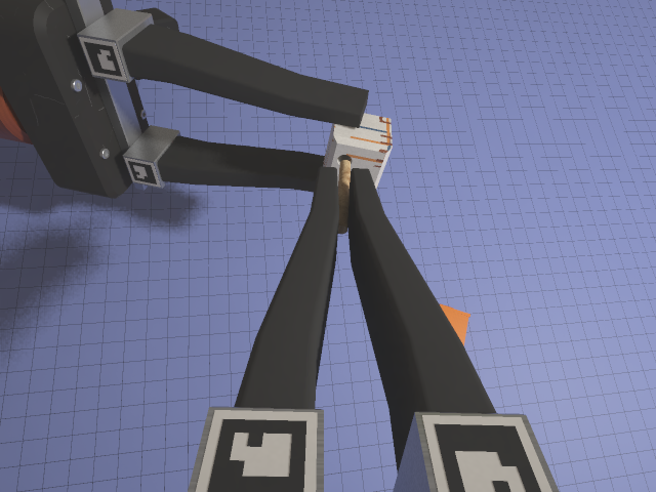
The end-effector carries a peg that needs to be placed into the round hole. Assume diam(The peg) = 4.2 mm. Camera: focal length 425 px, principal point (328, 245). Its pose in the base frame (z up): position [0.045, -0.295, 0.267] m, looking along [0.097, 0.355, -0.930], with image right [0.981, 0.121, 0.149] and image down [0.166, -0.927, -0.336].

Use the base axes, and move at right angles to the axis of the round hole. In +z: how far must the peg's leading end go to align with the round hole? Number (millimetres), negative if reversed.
-4.9

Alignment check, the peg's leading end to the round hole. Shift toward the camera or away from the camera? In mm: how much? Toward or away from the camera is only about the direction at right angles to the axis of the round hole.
5.2 mm away

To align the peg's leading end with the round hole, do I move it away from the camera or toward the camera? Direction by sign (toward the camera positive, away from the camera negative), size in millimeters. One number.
-5.2

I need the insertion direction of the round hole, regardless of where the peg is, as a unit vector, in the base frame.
[0.00, 0.94, -0.33]

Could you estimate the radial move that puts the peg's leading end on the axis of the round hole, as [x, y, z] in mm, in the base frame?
[0.5, -1.7, -4.9]

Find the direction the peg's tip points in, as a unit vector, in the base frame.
[0.00, 0.94, -0.33]

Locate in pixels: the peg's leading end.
(345, 164)

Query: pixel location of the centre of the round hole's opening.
(344, 160)

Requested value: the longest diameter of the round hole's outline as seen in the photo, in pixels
15

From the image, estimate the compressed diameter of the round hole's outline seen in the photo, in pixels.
12

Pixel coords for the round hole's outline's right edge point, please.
(352, 161)

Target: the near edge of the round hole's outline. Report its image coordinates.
(344, 154)

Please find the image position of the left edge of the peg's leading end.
(339, 163)

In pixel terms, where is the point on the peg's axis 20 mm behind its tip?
(343, 200)

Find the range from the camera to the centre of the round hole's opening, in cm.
17.4 cm

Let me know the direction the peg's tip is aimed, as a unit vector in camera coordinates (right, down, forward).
[0.07, -0.76, 0.64]

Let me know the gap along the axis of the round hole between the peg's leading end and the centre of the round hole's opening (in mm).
8.6

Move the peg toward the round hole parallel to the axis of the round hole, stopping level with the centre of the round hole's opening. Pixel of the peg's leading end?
(346, 150)
